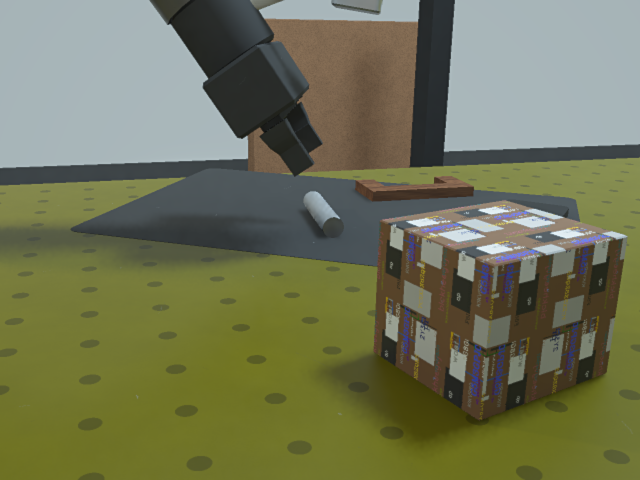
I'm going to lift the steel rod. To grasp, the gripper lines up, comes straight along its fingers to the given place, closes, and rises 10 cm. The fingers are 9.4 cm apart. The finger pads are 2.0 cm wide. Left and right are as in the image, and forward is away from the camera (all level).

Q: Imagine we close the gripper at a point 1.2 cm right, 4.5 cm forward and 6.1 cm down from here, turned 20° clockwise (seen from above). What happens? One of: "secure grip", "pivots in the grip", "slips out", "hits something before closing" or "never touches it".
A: slips out
